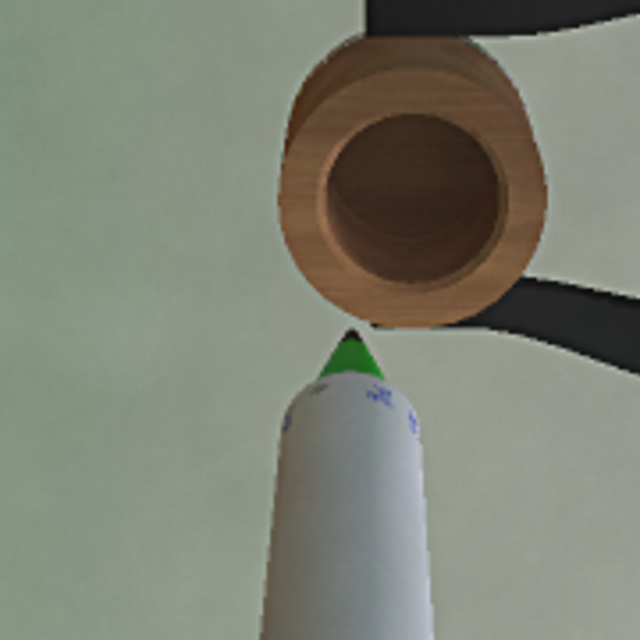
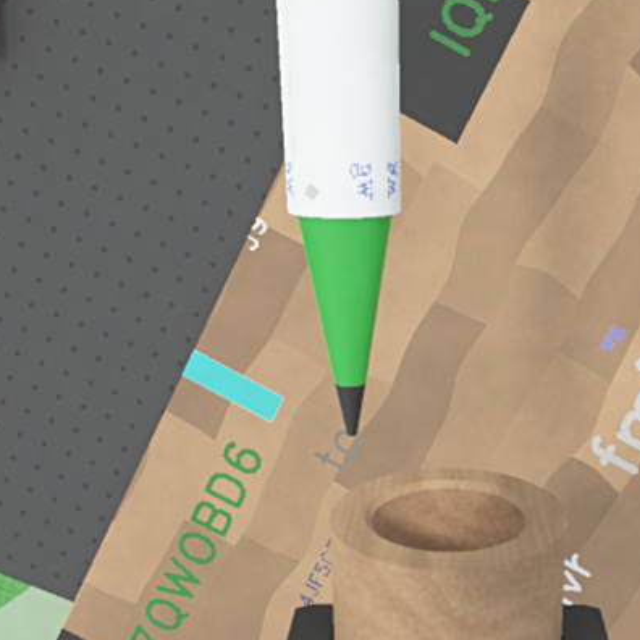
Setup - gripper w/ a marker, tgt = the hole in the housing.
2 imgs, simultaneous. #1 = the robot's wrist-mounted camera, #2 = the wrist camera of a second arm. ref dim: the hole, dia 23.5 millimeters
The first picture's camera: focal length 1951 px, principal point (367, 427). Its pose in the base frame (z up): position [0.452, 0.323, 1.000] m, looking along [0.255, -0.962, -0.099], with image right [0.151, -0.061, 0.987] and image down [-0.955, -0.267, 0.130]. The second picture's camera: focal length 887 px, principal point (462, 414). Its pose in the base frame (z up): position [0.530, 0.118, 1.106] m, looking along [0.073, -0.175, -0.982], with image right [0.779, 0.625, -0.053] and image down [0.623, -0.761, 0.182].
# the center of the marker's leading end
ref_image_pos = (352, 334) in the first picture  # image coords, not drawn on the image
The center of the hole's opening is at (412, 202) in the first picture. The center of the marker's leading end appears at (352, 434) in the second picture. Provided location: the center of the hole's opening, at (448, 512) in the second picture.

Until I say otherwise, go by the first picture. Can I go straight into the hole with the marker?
No. Shift the marker 8 mm to the right and 15 mm nearer to the camera. Then slide it straight in.
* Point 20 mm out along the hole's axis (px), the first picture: (416, 248)
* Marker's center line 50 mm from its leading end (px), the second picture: (341, 95)
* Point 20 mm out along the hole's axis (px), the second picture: (449, 387)
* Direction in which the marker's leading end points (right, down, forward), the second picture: [-0.01, 0.95, 0.32]
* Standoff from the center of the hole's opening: 10 mm
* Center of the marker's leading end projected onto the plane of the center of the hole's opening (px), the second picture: (354, 491)
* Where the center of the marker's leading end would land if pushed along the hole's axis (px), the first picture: (352, 309)
